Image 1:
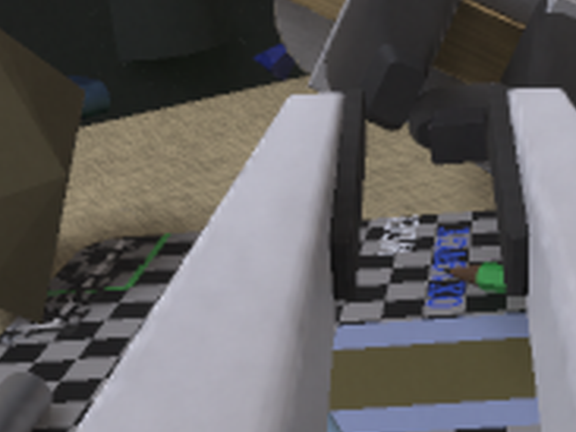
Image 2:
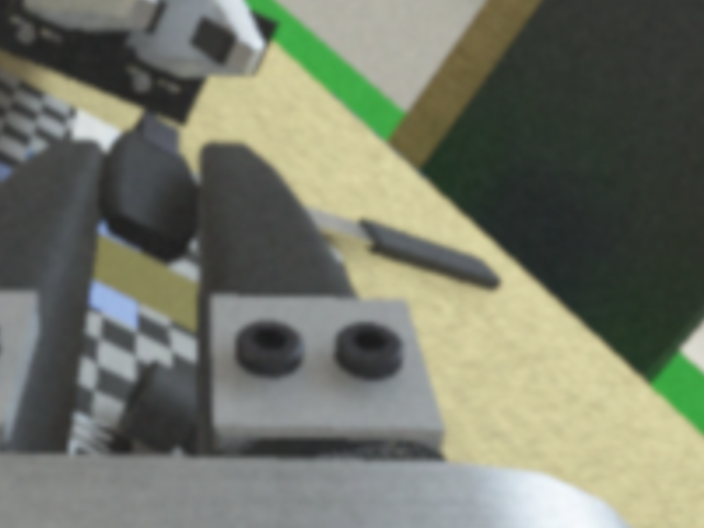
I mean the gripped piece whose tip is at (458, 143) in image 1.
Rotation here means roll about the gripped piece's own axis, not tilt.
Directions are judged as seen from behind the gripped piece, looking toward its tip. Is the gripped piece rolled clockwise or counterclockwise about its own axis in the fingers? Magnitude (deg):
30° clockwise
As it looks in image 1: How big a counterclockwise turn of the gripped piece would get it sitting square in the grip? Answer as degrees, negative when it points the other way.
-30
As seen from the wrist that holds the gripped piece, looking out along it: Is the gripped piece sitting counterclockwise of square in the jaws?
no
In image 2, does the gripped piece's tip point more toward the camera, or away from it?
away
